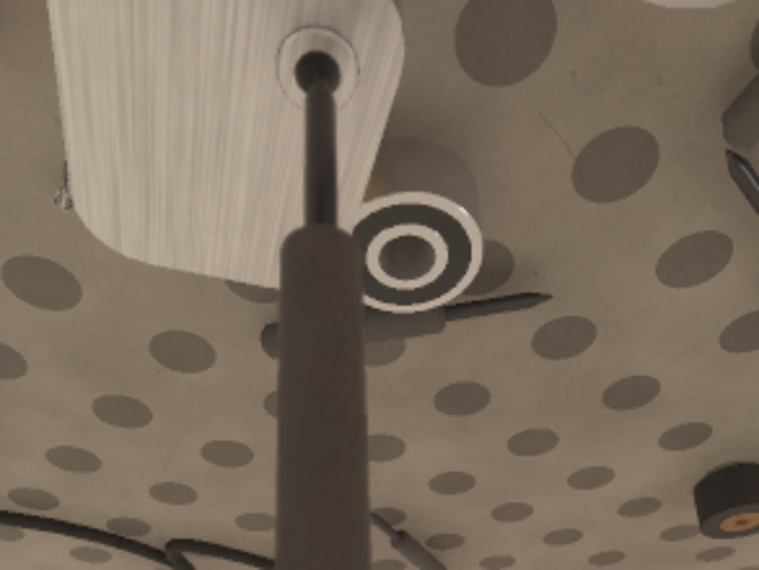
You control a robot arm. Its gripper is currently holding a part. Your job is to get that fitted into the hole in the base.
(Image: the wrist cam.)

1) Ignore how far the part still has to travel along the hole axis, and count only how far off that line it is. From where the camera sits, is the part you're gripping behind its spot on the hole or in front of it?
In front

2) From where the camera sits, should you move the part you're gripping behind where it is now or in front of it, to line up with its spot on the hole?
Behind
